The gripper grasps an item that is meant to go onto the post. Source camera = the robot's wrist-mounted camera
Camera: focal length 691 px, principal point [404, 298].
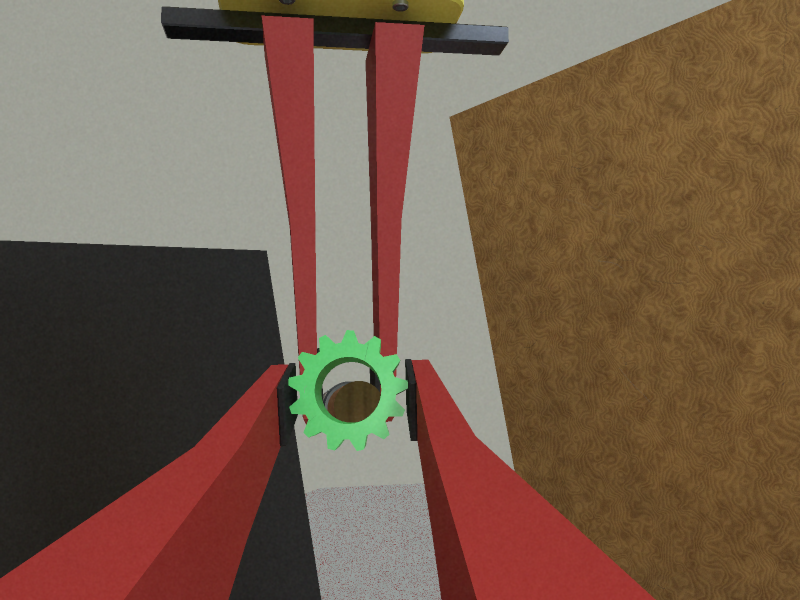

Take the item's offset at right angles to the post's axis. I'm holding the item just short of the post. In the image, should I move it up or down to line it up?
down
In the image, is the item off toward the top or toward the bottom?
Top
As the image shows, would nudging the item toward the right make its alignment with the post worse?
No
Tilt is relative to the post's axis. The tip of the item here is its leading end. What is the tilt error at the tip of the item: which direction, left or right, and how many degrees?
Right, 8°
